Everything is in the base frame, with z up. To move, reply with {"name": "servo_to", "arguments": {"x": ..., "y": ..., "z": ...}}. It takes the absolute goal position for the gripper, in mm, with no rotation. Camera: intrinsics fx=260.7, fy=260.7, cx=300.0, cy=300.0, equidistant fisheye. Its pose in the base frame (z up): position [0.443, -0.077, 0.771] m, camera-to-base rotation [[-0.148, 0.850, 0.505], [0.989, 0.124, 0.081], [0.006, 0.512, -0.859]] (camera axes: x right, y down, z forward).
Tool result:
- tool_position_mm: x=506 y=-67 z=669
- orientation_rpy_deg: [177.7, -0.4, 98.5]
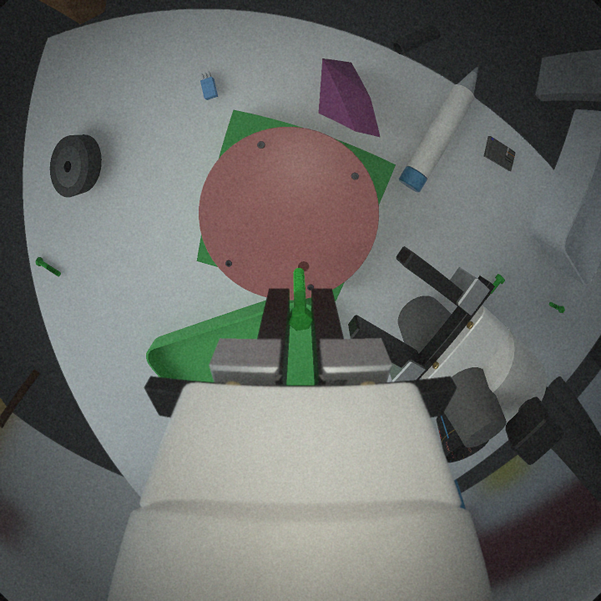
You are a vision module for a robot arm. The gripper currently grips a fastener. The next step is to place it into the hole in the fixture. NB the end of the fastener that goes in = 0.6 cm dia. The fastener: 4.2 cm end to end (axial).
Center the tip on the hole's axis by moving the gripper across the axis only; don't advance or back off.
{"name": "servo_to", "arguments": {"x": 507, "y": -64, "z": 669}}
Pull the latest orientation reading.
[177.7, -0.4, 98.5]
